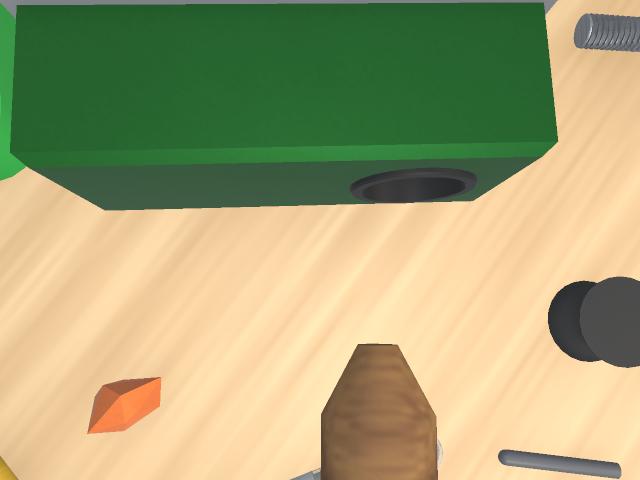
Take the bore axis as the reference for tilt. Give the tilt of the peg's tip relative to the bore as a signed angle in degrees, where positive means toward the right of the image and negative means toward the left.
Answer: +2°
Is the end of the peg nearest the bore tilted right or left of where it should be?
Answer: right
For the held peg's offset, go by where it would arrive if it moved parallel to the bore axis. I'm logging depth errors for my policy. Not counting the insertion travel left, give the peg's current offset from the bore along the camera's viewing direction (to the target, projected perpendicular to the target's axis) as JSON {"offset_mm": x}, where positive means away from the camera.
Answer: {"offset_mm": -5}
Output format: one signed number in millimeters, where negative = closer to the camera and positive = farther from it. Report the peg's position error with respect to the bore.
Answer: -5
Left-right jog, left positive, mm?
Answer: -8 mm
